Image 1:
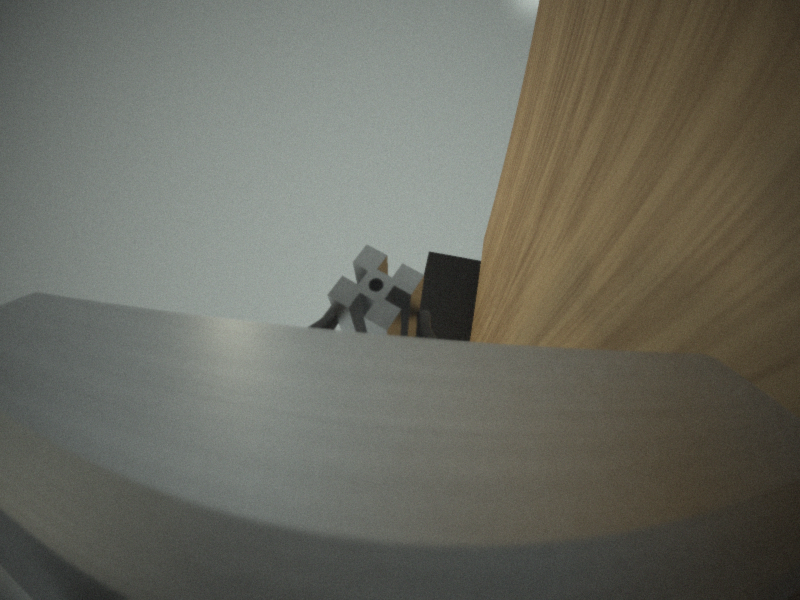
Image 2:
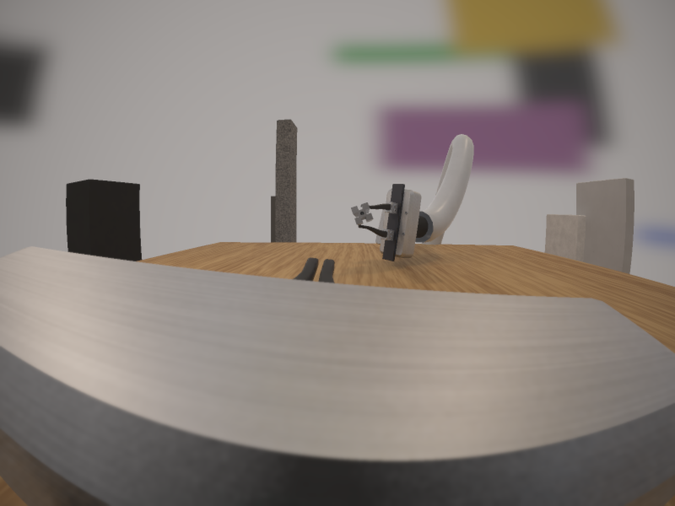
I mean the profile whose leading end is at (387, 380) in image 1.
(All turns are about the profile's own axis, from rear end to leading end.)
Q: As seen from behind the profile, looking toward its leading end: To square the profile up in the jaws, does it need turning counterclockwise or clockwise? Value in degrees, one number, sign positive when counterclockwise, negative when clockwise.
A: 27
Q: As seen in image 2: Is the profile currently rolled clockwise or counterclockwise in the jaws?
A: counterclockwise
